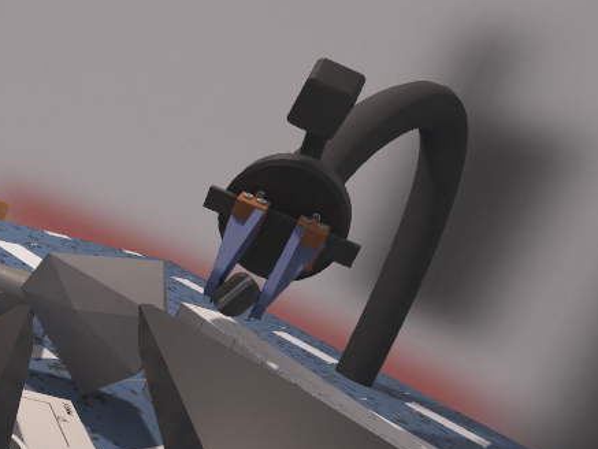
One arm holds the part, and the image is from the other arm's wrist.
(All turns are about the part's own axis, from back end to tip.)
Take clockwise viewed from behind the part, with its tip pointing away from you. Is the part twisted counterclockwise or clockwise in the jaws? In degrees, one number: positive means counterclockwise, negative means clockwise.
25

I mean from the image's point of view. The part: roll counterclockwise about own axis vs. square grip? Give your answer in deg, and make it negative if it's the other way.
-25

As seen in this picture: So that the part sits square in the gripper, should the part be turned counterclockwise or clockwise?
counterclockwise
